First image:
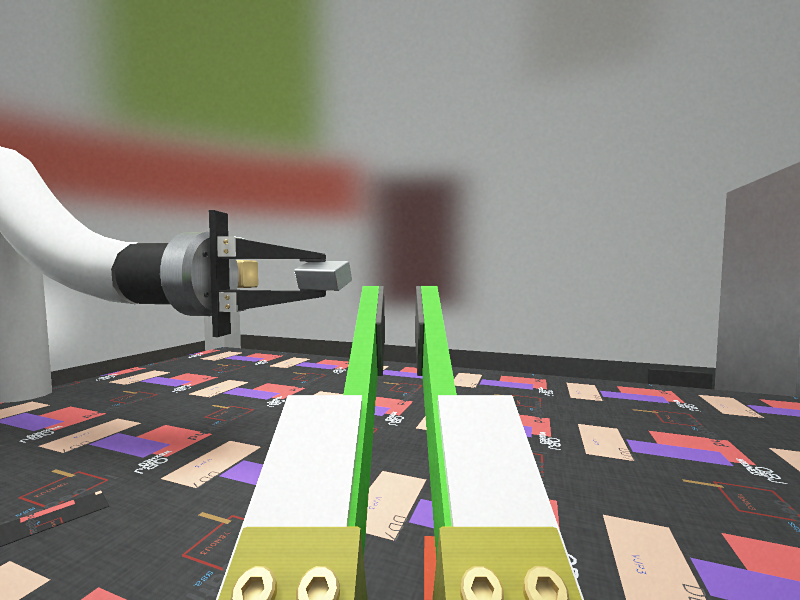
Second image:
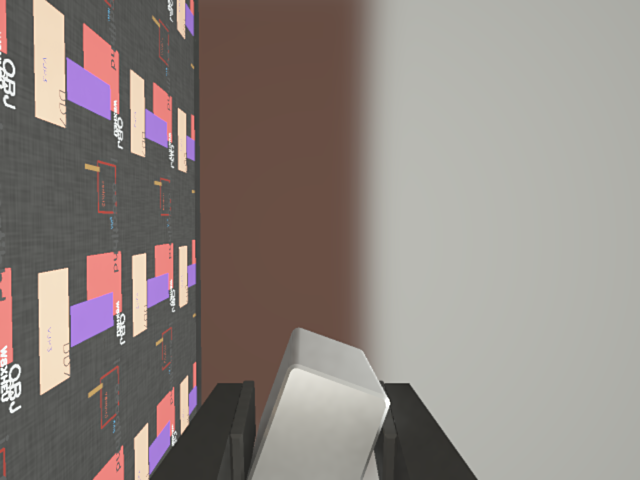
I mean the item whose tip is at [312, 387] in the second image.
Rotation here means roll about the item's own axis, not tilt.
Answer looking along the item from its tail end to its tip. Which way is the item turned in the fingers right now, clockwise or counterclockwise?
Clockwise
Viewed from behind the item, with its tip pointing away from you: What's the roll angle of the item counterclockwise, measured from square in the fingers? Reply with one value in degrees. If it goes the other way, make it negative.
-19.9
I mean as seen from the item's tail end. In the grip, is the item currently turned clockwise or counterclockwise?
Clockwise
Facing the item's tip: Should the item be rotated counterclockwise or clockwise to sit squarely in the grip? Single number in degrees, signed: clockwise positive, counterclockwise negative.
19.9
